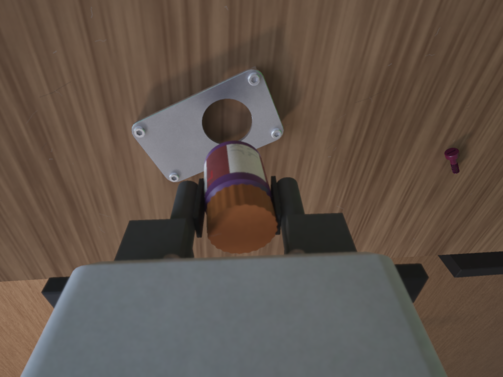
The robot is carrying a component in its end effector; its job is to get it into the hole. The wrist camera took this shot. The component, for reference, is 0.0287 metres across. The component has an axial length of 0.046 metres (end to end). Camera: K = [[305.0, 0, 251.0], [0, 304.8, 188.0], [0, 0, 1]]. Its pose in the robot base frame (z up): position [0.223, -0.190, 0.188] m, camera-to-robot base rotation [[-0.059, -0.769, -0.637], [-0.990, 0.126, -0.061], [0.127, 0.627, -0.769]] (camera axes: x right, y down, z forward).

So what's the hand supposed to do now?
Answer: It's lined up and straight, so guide it straight in.

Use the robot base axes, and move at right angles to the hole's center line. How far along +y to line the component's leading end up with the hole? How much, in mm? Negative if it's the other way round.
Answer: 0

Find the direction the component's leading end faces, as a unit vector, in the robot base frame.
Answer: [0.00, 0.00, -1.00]

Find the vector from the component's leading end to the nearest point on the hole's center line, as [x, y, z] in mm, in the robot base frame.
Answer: [0.2, -0.1, 0.0]

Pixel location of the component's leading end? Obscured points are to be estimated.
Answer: (233, 163)

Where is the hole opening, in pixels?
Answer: (227, 123)

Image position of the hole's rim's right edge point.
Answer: (252, 119)

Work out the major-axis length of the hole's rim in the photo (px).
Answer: 51

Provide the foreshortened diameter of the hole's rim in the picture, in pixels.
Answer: 46

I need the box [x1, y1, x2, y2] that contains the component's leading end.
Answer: [208, 142, 257, 183]

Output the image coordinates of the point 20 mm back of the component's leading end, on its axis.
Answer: (236, 188)

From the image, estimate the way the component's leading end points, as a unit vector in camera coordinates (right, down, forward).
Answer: [-0.13, -0.63, 0.77]

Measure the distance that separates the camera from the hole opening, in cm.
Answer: 19.0 cm

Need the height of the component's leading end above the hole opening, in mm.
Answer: 44

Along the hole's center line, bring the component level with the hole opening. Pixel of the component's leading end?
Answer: (227, 123)

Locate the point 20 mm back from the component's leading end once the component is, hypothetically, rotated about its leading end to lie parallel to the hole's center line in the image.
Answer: (236, 188)

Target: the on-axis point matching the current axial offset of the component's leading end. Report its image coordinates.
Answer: (233, 163)
